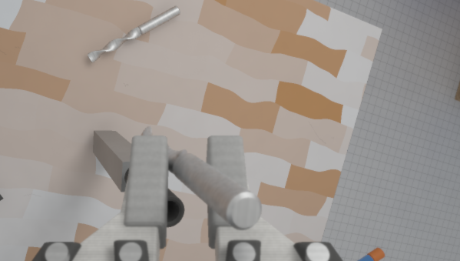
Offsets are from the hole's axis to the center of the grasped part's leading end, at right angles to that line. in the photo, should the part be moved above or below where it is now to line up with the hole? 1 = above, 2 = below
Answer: 2
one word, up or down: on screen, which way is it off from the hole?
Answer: up
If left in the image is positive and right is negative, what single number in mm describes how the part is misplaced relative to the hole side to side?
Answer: +15 mm
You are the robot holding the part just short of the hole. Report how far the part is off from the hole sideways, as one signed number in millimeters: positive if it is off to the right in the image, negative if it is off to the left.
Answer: -15 mm
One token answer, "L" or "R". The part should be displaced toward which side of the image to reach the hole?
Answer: R
